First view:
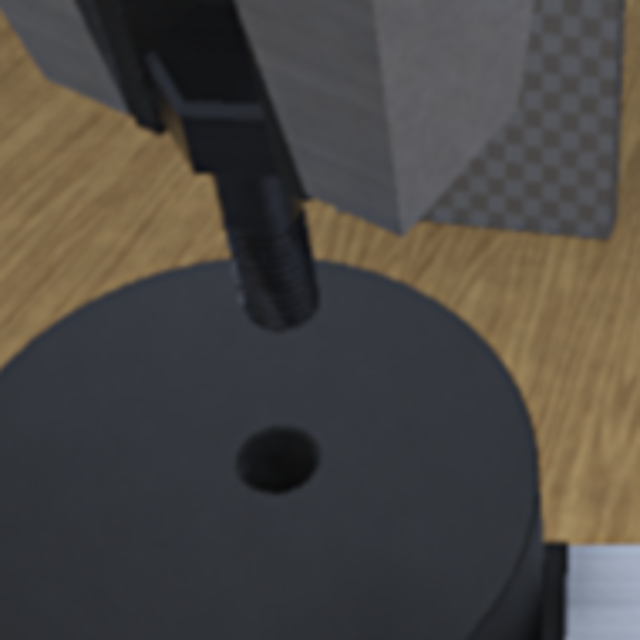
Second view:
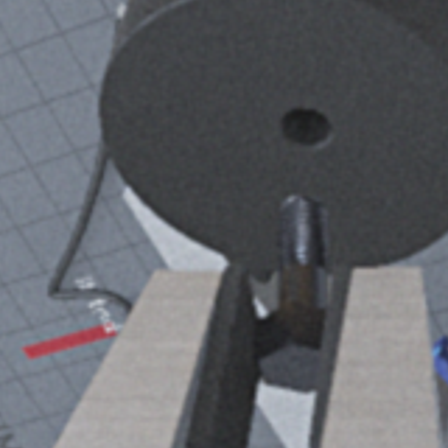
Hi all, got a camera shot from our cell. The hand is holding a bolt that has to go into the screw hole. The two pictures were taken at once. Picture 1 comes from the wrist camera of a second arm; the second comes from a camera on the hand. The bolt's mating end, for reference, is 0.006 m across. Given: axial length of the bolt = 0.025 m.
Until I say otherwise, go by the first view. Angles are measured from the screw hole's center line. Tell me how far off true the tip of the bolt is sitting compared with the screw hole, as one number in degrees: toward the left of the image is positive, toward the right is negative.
2°
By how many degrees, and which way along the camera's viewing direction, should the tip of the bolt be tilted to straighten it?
5° toward the camera
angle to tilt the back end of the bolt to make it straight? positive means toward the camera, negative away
-5°
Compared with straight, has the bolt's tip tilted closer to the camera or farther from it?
Farther from the camera.
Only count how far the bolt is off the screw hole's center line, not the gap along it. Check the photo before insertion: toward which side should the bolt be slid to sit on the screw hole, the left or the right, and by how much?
The left, 3.7 mm
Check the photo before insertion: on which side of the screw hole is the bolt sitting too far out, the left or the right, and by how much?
The right, 3.7 mm
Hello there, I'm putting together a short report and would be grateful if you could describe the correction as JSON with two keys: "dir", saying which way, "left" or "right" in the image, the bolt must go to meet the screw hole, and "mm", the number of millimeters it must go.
{"dir": "left", "mm": 3.7}
